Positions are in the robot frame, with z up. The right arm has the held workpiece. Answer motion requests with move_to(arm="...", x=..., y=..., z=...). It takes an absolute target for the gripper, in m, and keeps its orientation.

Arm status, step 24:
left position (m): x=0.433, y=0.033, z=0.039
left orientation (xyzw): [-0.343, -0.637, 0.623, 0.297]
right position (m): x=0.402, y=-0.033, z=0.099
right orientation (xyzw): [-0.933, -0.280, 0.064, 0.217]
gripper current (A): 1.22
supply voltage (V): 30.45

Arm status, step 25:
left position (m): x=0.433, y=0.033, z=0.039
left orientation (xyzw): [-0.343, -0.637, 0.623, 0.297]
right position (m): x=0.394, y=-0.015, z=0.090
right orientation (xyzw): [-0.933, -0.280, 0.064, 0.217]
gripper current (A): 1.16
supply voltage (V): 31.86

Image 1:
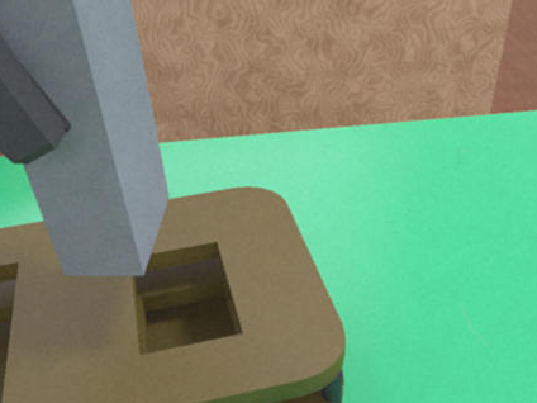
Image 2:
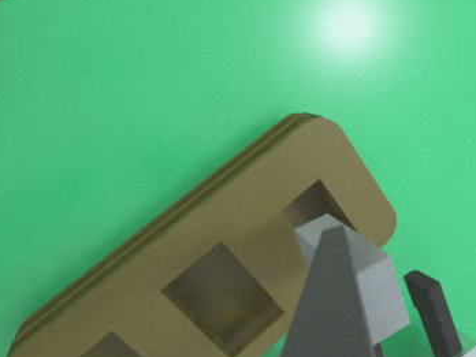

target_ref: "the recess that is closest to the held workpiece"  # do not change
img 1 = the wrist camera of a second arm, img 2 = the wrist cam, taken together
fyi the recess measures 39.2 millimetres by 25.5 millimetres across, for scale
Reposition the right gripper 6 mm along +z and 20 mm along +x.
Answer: move_to(arm="right", x=0.414, y=-0.015, z=0.096)
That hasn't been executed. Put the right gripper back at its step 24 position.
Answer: move_to(arm="right", x=0.402, y=-0.033, z=0.099)
